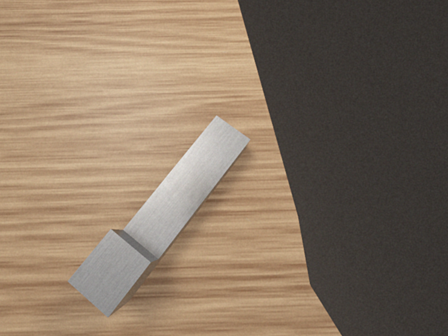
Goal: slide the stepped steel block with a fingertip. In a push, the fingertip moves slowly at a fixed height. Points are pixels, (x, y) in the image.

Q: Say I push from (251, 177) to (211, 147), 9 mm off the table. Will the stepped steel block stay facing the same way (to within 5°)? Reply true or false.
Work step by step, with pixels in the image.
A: In the image, it goes mostly left.
The center of mass is at (160, 220).
The push's line passes above the center of mass.
Pushing left, above the center of mass, turns it counterclockwise.
Answer: false
